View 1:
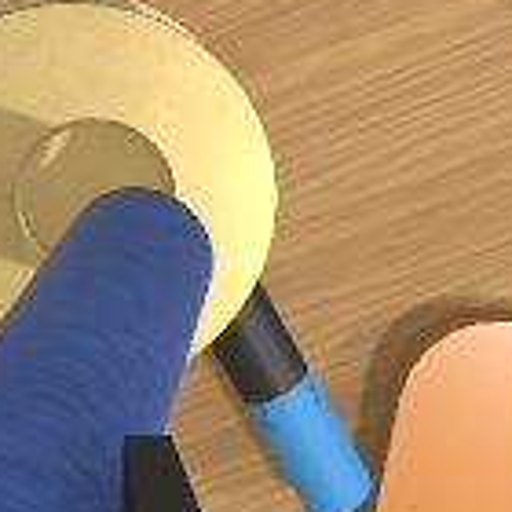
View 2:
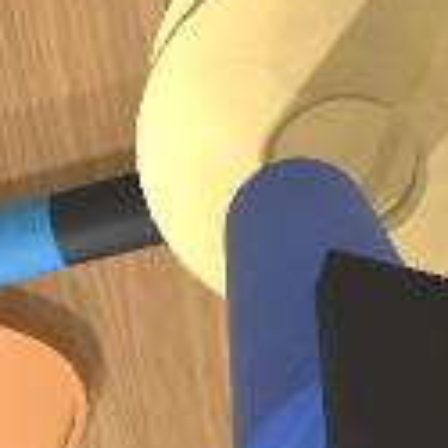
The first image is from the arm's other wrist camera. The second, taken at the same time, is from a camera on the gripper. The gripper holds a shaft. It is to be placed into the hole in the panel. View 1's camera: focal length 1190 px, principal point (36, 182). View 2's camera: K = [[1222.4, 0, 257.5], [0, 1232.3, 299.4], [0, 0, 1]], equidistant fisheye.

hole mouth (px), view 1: (93, 199)
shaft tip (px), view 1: (138, 259)
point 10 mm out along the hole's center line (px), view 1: (95, 212)
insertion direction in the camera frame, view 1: [0.00, -0.25, 0.97]
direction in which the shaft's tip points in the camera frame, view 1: [0.24, -0.27, 0.93]
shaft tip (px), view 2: (299, 232)
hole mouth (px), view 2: (345, 172)
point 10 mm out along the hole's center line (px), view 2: (349, 193)
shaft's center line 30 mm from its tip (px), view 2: (311, 274)
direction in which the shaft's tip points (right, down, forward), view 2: [-0.04, -0.29, 0.96]
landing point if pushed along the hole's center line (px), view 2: (297, 198)
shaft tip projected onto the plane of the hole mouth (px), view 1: (132, 236)

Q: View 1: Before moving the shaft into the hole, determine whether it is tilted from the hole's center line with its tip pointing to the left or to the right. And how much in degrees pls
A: right, 14.0°

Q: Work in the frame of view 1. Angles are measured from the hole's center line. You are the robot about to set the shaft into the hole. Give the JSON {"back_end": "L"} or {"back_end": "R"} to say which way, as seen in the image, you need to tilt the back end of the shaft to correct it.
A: {"back_end": "R"}

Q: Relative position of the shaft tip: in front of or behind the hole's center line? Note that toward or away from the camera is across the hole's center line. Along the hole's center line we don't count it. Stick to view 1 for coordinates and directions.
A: behind

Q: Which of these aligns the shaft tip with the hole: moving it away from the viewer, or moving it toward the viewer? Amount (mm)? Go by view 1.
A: toward, 9.6 mm

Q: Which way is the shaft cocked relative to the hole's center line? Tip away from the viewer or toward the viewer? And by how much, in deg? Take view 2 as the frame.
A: away, 13.6°

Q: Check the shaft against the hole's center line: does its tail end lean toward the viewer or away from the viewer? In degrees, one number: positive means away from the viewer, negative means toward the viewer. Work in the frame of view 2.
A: -13.6
